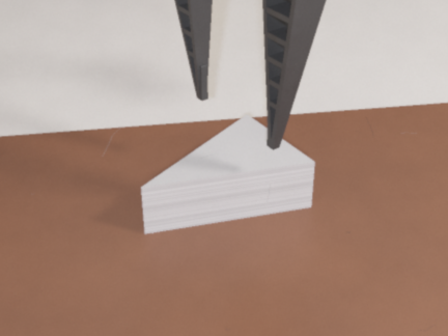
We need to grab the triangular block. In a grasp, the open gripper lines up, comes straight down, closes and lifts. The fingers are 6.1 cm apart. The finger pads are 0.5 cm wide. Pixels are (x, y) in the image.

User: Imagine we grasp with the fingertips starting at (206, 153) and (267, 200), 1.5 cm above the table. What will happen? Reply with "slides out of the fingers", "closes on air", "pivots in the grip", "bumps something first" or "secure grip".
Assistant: secure grip
